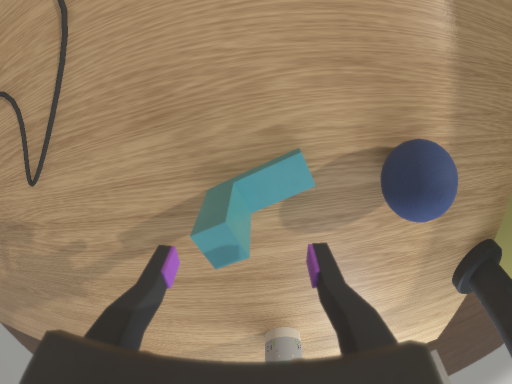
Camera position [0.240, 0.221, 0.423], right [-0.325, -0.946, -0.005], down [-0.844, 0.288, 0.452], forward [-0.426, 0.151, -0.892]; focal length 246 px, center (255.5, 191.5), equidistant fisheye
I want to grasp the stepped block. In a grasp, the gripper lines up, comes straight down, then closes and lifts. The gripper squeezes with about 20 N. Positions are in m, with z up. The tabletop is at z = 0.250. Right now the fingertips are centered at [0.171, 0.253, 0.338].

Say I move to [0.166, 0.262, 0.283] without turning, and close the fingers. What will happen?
It's held firmly, and lifts cleanly.

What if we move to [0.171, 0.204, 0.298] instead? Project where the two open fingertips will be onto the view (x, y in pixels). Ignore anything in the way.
[271, 188] and [371, 185]

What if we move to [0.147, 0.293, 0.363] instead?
[129, 327] and [243, 338]

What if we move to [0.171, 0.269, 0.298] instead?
[174, 217] and [270, 215]

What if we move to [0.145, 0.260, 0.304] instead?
[202, 251] and [296, 249]
